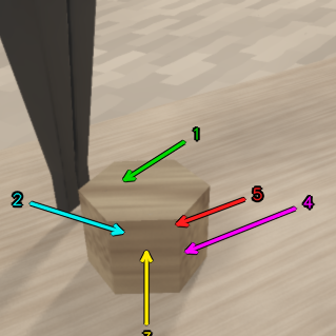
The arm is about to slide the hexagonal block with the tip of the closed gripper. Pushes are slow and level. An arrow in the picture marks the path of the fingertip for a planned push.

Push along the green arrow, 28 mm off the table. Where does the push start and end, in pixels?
From [183, 142] to [124, 179]

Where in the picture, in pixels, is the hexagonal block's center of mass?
[145, 224]

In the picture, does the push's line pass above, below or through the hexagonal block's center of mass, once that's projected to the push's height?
Above it

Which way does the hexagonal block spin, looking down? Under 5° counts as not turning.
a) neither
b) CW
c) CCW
c
